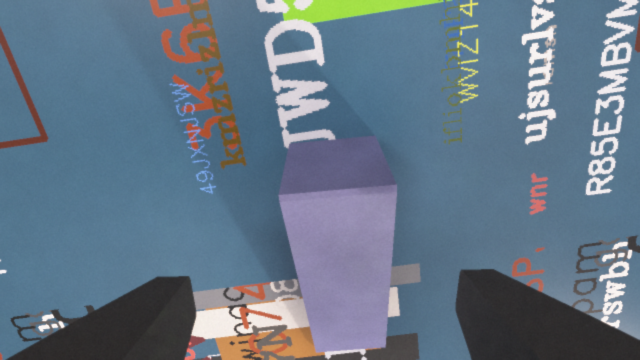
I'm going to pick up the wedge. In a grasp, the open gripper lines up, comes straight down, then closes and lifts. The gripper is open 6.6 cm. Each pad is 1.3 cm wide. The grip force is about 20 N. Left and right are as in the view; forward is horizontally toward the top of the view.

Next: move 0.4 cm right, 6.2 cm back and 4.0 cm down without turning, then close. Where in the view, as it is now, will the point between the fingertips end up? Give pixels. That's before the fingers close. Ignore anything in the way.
[331, 353]

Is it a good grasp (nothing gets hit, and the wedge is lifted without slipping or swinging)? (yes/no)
no
